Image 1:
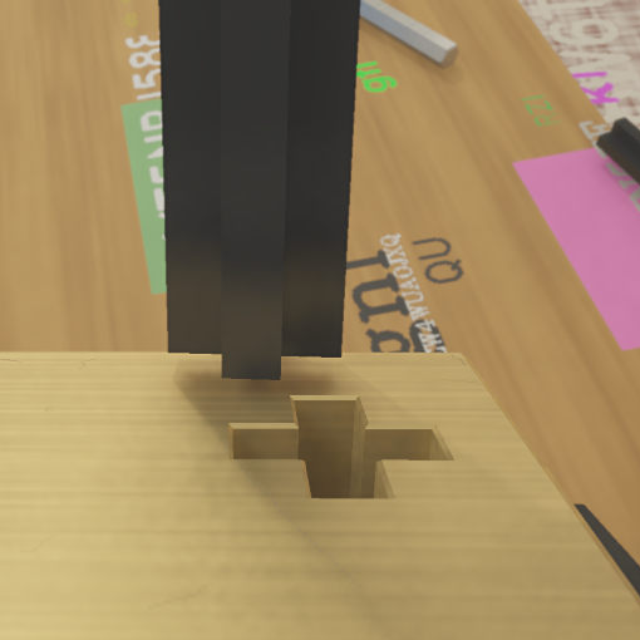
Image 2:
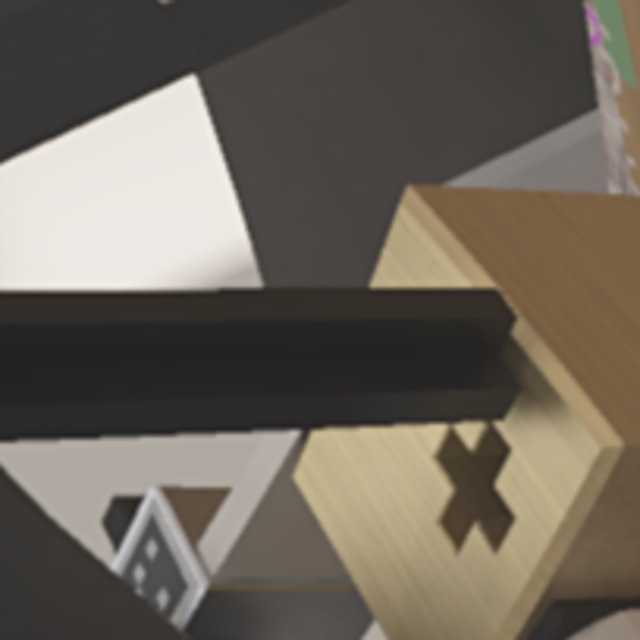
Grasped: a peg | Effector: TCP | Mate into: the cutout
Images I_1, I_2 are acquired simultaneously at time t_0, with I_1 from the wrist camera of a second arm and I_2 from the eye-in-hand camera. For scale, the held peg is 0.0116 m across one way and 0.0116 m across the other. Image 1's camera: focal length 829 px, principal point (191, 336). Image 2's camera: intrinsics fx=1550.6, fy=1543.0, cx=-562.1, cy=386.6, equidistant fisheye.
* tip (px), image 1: (254, 345)
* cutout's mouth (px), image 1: (336, 440)
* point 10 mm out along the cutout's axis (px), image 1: (345, 273)
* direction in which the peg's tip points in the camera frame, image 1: [0.01, 0.93, 0.36]
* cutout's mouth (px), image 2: (472, 487)
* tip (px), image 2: (480, 356)
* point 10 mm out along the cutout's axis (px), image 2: (383, 493)
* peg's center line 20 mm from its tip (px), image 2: (289, 360)
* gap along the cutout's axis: 1.7 mm
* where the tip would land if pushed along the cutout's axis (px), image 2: (495, 356)
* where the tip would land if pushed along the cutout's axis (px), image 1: (254, 367)

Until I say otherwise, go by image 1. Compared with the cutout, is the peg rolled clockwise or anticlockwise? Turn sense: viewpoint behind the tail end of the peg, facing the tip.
clockwise

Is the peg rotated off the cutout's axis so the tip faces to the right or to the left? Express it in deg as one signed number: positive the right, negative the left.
0

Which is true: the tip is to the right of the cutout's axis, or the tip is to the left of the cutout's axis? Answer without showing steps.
left

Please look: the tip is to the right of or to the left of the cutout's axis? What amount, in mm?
5.2 mm left

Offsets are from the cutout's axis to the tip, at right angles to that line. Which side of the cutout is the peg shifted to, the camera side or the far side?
The far side, 10.3 mm.
